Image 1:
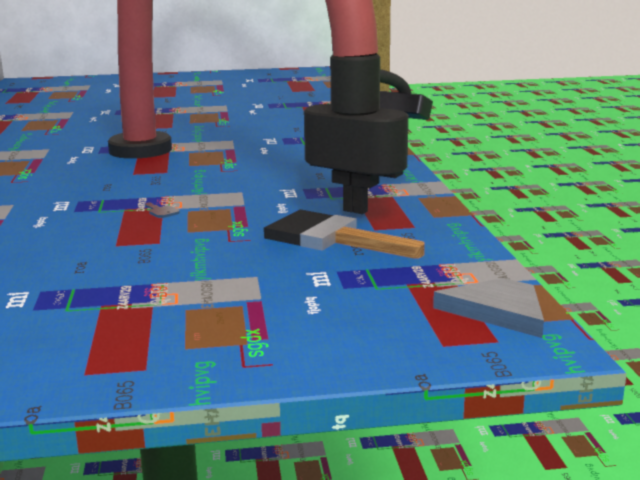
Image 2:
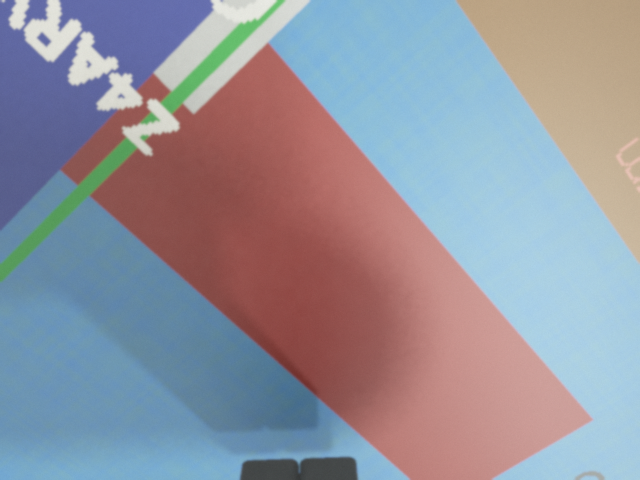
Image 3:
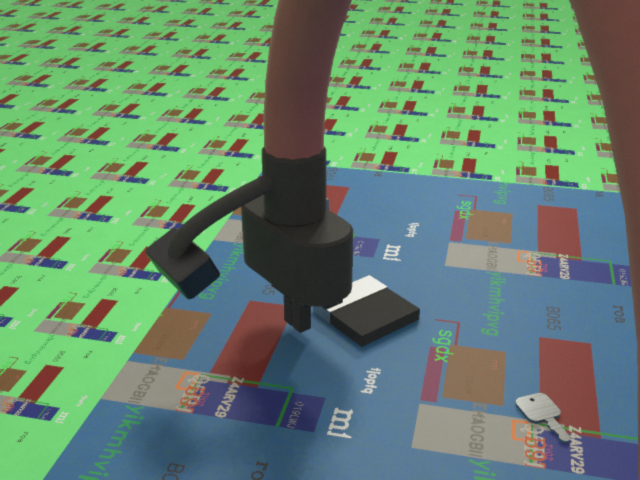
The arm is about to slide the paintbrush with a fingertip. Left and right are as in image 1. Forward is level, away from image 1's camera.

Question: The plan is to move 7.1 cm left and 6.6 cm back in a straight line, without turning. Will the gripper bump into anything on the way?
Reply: Yes.
